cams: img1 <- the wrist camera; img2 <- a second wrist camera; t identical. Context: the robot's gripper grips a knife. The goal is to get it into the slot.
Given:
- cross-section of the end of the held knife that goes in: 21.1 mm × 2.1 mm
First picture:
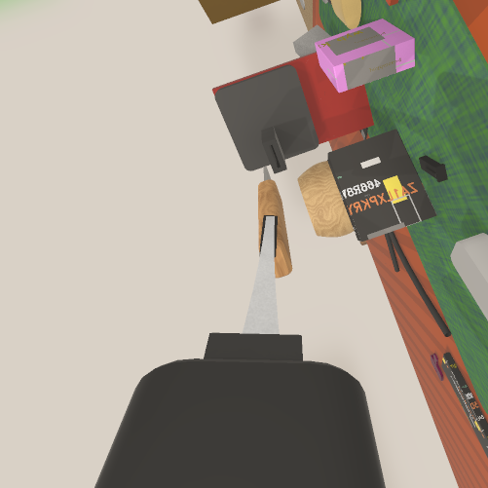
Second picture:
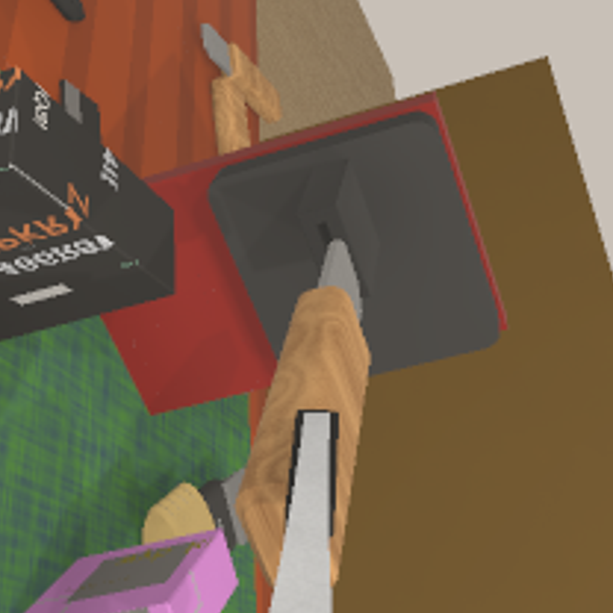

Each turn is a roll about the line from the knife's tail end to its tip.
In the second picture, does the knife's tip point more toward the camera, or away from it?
Away
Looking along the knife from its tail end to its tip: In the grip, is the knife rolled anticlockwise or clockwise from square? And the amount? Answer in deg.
Anticlockwise, 20°
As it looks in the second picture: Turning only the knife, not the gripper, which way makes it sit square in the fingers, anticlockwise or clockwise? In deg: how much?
Clockwise, 20°
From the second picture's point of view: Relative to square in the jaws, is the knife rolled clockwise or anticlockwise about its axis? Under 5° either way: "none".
Anticlockwise
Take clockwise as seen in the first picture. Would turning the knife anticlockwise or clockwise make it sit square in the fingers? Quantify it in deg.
Clockwise, 20°
